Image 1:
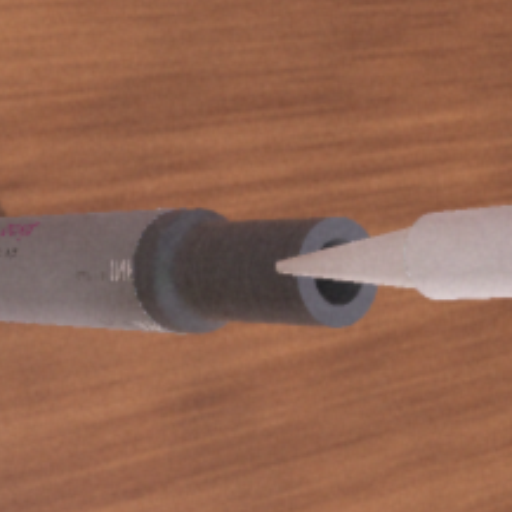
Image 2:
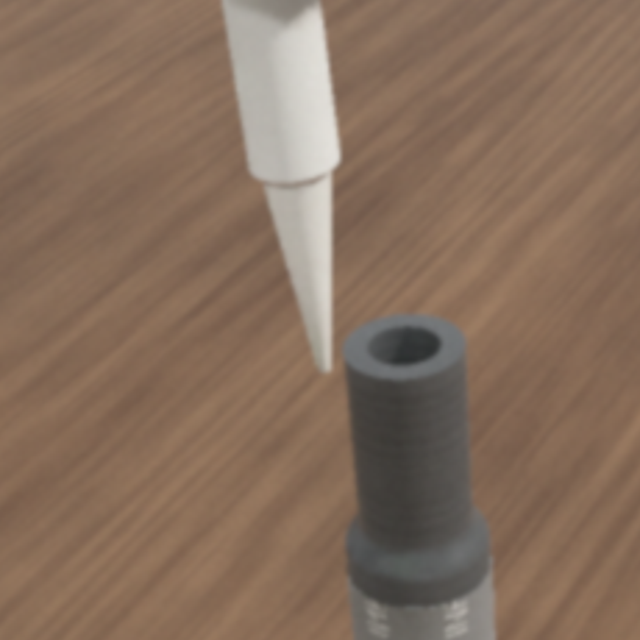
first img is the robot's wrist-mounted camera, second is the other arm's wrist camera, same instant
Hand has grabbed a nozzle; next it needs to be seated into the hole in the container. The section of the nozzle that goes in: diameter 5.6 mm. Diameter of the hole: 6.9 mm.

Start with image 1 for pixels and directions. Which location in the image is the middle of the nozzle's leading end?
(280, 267)
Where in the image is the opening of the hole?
(339, 272)
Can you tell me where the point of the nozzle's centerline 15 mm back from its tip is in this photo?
(397, 258)
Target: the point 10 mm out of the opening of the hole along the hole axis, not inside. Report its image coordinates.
(413, 272)
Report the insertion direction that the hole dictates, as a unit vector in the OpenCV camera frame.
[-0.51, 0.02, 0.86]
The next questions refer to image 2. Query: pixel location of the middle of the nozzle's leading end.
(324, 369)
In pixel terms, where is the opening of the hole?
(404, 345)
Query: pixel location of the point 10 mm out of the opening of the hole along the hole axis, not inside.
(397, 249)
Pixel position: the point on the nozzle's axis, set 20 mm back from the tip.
(293, 155)
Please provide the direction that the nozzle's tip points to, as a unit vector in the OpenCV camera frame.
[0.14, 0.81, 0.57]
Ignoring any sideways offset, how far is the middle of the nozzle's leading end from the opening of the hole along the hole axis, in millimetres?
3 mm
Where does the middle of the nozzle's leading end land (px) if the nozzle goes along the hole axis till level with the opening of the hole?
(327, 399)
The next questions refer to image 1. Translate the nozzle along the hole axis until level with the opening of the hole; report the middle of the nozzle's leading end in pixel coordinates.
(257, 266)
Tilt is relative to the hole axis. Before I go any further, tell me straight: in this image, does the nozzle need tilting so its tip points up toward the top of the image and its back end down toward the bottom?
Yes
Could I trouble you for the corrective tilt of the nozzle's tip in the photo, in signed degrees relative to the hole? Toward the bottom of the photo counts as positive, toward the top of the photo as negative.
-2.8°
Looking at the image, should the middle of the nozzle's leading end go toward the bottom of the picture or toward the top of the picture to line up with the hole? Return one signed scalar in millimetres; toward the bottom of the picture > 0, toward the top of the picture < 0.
0
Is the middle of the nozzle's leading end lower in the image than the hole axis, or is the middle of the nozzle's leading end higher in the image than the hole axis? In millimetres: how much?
0 mm
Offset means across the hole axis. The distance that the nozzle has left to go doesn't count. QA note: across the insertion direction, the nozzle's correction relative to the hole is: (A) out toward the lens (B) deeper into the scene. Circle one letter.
B
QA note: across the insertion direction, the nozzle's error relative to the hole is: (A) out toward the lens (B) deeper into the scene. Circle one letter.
A
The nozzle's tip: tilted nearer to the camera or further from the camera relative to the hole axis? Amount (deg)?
0.0°
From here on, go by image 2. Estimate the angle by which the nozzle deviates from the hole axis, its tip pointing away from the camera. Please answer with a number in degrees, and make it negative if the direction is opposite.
-1.8
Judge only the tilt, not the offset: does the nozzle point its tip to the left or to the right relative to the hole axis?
Right
